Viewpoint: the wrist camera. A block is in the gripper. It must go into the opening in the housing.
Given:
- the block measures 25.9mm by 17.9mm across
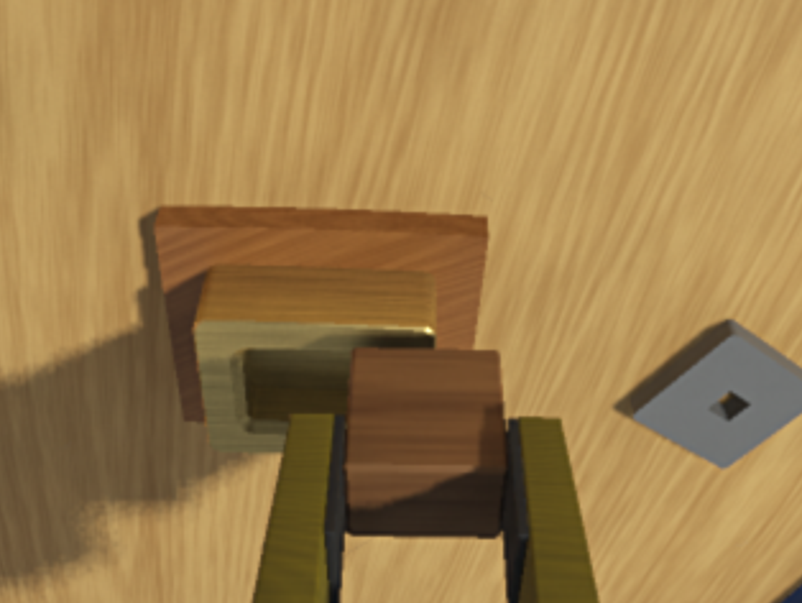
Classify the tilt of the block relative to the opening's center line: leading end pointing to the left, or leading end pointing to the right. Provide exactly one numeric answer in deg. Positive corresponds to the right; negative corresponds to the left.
0.4
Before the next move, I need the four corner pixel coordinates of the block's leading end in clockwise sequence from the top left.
x=356, y=348, x=495, y=350, x=489, y=416, x=358, y=414
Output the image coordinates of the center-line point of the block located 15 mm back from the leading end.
x=424, y=443
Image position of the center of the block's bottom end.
x=424, y=383
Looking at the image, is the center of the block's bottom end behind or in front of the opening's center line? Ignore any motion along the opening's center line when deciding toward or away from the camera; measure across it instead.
in front
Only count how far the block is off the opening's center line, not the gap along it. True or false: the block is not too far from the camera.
True
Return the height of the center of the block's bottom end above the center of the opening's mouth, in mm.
6.7
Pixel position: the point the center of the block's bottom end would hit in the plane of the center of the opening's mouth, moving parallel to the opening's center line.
x=424, y=357
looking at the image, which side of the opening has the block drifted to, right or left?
right
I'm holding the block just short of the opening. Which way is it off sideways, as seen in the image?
Right.
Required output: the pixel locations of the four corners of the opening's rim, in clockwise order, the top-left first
x=239, y=355, x=389, y=360, x=385, y=432, x=246, y=427
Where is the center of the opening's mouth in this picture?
x=315, y=395
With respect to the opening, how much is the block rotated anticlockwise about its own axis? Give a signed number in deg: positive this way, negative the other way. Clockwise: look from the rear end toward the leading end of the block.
2.6
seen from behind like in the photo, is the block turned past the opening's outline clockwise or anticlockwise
anticlockwise
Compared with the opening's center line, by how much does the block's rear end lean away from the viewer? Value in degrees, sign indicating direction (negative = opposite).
-2.4
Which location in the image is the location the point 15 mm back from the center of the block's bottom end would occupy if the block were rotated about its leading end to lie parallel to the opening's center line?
x=425, y=446
